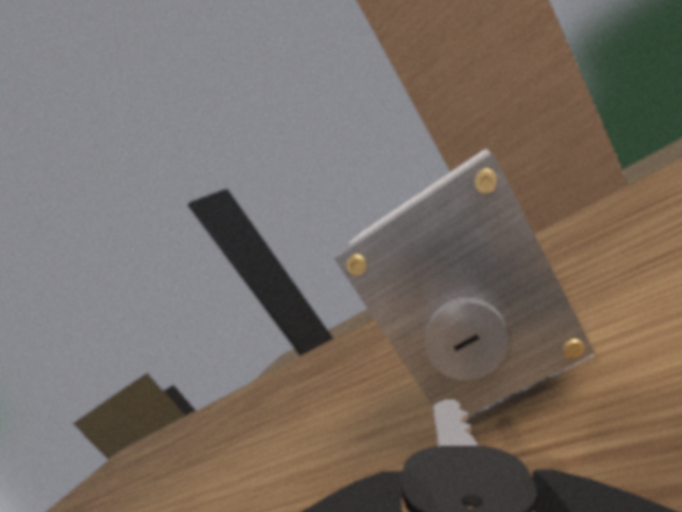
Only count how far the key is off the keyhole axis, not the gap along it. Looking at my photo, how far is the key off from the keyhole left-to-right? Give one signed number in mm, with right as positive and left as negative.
-5.2 mm
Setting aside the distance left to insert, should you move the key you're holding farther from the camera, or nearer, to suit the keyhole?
Nearer
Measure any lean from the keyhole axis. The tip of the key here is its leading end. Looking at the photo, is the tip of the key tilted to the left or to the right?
To the left.
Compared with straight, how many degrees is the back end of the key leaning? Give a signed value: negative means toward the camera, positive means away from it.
-2°
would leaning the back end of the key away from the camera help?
yes
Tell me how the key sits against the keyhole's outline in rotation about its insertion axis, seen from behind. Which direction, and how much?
Clockwise, 32 degrees
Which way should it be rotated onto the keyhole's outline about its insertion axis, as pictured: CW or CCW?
CCW
